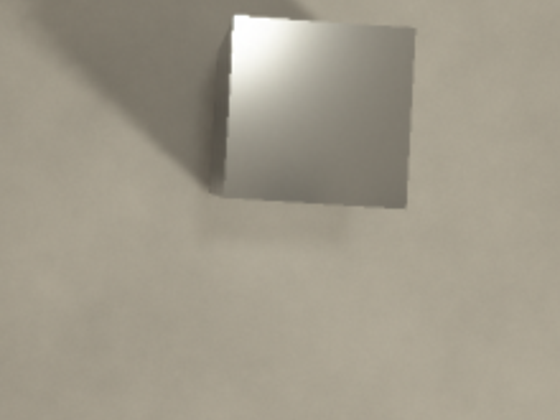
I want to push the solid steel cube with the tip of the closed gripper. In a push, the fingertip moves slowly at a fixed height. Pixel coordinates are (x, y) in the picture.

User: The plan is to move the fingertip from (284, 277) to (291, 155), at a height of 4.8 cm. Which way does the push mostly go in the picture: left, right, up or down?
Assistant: up

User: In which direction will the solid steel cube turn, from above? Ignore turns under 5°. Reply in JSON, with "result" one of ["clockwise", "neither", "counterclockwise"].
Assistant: {"result": "clockwise"}
